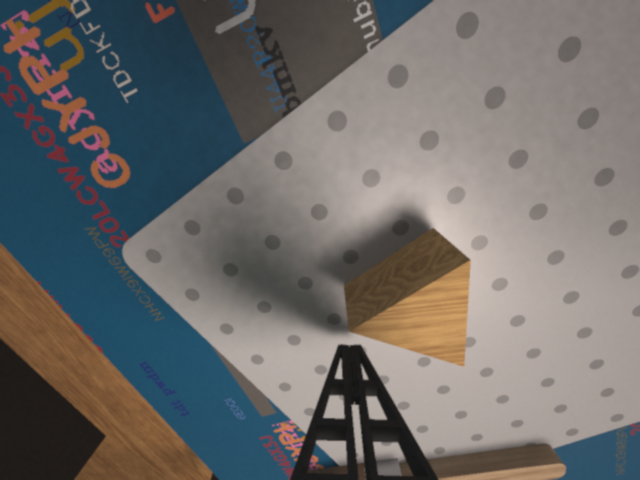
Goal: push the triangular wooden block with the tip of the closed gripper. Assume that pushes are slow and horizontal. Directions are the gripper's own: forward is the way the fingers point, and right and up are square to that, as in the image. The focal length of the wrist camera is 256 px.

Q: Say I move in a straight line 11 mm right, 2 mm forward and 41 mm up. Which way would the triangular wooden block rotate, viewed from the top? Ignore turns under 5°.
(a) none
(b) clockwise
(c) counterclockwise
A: b
